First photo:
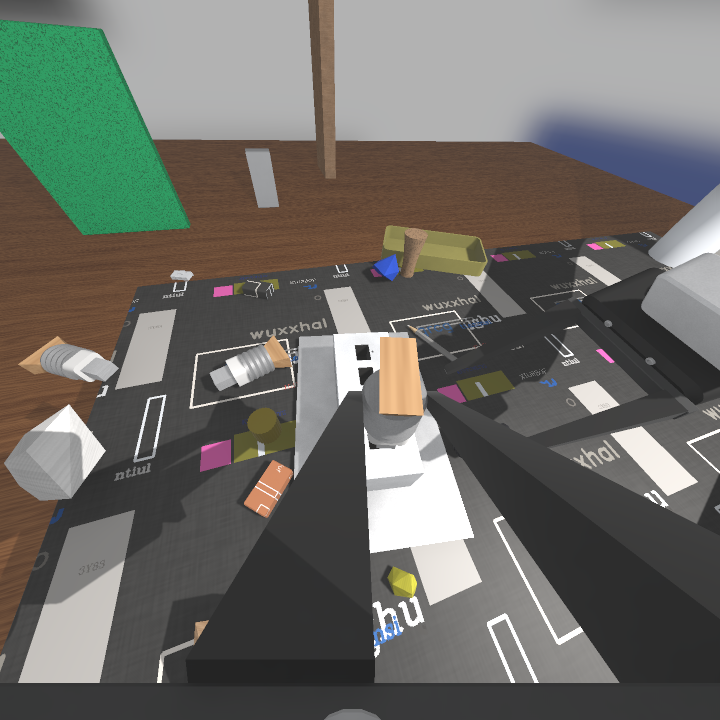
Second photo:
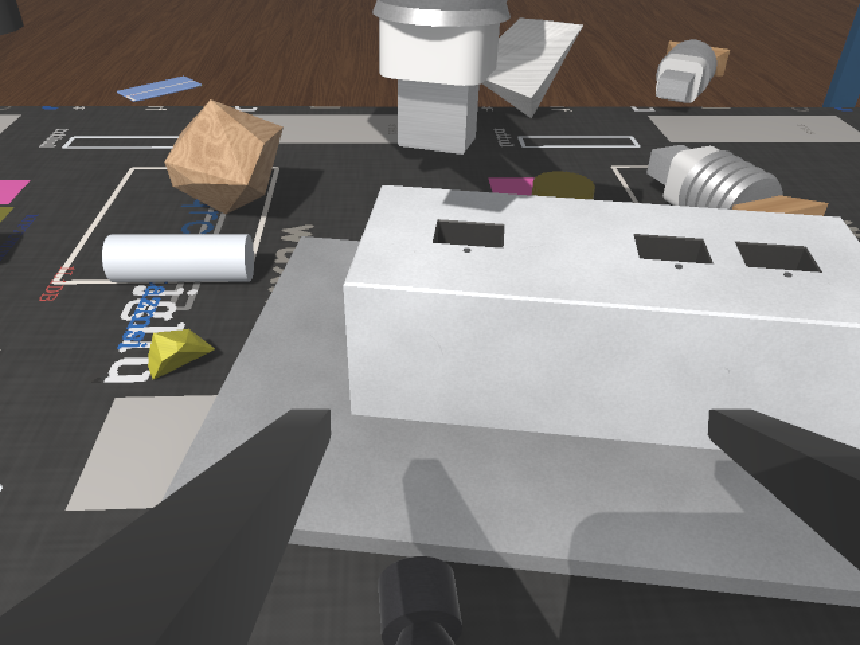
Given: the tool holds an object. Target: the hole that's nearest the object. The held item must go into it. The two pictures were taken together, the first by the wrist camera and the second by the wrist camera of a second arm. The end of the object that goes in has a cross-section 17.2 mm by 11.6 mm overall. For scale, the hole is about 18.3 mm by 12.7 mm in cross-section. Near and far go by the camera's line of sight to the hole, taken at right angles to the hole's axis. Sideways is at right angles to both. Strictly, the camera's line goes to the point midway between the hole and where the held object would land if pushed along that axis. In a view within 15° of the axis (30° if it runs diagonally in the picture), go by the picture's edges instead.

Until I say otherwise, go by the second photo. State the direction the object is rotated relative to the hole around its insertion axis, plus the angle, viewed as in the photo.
clockwise, 10°
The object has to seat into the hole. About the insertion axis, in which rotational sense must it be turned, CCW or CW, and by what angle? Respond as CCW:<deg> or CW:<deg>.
CCW:10
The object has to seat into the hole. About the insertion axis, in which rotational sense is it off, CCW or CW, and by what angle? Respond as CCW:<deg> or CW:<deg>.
CW:10
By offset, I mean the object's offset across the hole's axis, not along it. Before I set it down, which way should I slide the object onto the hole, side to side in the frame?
Right
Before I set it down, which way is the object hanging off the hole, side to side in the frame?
Left
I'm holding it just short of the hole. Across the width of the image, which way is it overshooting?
To the left.
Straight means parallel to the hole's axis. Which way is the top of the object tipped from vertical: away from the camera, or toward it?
away
